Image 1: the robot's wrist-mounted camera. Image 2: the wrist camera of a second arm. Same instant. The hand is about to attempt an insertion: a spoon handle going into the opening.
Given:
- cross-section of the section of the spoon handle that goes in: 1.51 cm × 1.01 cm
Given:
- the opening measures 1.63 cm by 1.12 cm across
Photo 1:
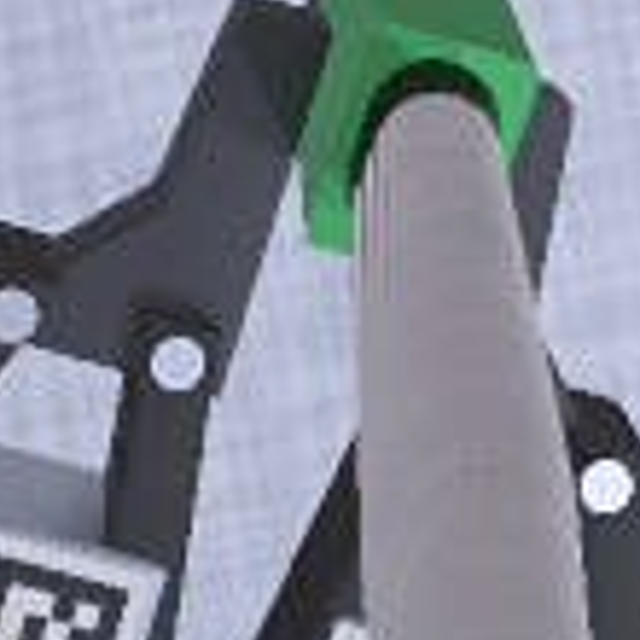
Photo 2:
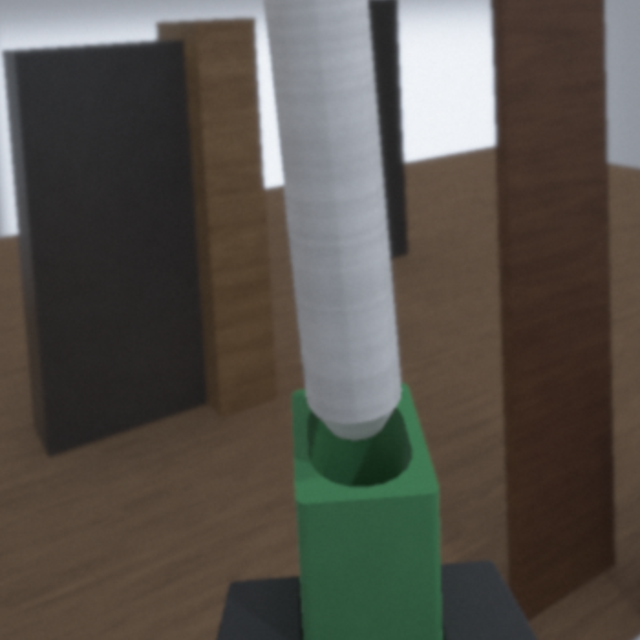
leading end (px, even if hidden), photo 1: [424, 169]
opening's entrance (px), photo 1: [423, 155]
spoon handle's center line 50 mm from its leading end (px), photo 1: [459, 463]
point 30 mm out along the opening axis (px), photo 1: [461, 310]
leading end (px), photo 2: [355, 412]
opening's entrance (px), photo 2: [357, 436]
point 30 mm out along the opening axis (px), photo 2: [346, 177]
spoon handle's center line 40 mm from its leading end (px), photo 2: [320, 57]
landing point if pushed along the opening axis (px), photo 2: [356, 437]
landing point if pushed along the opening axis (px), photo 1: [420, 156]

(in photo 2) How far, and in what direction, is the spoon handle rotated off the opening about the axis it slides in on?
2 degrees clockwise

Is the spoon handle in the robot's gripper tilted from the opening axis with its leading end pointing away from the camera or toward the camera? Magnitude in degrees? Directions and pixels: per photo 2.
0 degrees

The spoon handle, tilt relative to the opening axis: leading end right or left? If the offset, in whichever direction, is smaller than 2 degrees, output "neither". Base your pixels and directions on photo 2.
right
